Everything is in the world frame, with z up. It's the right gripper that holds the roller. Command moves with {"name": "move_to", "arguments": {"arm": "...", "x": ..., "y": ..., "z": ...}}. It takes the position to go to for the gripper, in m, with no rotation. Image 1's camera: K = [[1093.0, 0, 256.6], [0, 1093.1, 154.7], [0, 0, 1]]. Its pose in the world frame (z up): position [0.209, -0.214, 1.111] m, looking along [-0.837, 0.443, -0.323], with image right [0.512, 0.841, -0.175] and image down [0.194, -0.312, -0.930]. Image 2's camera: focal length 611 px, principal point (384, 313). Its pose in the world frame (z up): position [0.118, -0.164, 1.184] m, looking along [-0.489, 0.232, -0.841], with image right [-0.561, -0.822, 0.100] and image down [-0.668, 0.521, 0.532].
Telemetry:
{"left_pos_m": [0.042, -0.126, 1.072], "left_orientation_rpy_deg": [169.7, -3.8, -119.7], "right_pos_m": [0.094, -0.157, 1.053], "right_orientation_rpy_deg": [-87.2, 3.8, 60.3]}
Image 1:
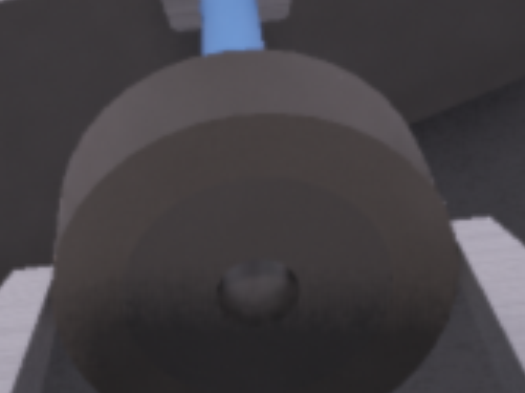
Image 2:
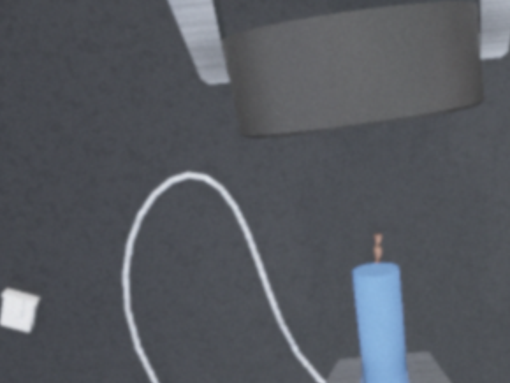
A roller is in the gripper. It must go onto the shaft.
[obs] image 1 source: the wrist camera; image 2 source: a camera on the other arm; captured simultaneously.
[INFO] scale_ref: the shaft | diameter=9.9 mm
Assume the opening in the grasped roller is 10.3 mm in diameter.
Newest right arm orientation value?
[-87.2, 3.8, 60.3]

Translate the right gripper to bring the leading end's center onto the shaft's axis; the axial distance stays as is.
{"name": "move_to", "arguments": {"arm": "right", "x": 0.095, "y": -0.157, "z": 1.058}}

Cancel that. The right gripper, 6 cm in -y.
{"name": "move_to", "arguments": {"arm": "right", "x": 0.094, "y": -0.217, "z": 1.053}}
